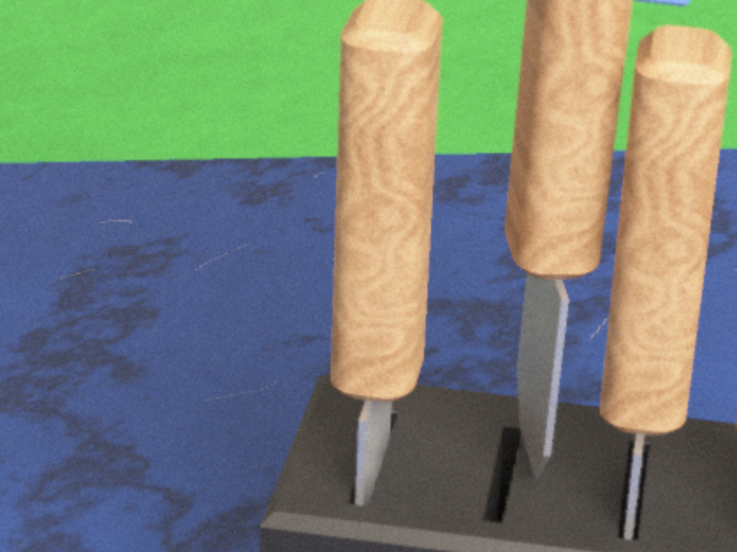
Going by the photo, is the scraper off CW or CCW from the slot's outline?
It's off 16° CCW.
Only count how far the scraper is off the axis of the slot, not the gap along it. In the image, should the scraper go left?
Yes
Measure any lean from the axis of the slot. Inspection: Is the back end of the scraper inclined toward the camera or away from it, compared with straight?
The back end is inclined 2° toward the camera.
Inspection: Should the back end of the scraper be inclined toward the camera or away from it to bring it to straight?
The back end should be inclined 2° away from the camera.
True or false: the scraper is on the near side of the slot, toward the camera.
False
